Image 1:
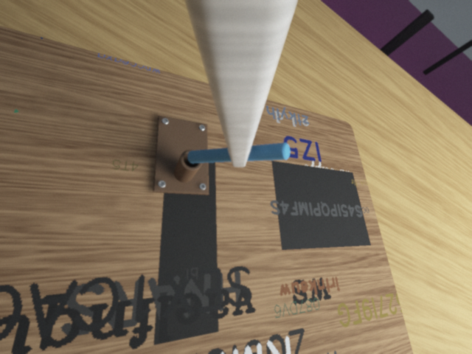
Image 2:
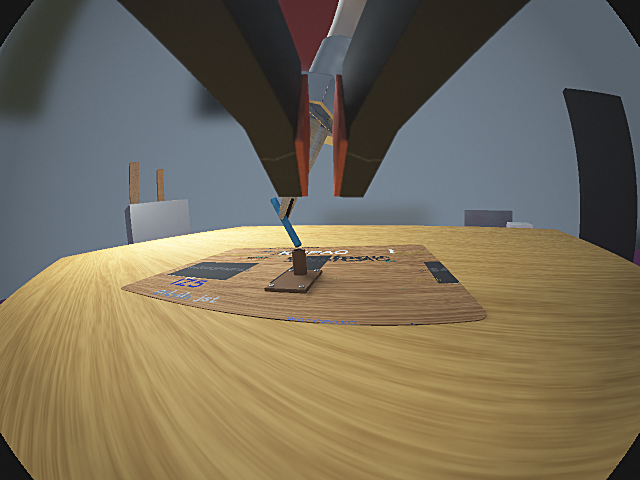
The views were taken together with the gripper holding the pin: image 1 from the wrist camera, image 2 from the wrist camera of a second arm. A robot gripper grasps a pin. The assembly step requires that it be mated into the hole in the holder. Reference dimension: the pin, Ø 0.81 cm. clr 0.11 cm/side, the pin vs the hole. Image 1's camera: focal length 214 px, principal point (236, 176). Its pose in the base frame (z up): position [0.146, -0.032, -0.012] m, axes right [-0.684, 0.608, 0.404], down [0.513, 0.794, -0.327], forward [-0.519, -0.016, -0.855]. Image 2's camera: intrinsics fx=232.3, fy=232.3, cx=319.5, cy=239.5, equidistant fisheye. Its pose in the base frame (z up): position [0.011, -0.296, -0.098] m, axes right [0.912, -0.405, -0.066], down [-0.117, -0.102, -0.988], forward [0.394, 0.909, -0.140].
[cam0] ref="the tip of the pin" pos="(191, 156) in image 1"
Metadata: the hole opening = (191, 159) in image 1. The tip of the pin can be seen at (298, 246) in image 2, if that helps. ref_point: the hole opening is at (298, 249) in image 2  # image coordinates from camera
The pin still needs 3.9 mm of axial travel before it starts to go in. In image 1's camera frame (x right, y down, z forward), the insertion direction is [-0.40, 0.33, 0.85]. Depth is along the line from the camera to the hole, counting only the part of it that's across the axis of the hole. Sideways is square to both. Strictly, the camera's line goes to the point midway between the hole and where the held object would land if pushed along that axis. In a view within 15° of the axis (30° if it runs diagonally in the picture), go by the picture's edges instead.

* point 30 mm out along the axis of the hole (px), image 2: (296, 221)
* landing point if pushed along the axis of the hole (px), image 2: (299, 249)
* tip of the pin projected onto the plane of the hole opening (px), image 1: (190, 159)
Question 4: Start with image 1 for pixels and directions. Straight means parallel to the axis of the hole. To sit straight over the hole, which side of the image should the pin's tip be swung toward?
Right
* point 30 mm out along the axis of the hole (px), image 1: (204, 137)
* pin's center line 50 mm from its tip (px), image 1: (259, 152)
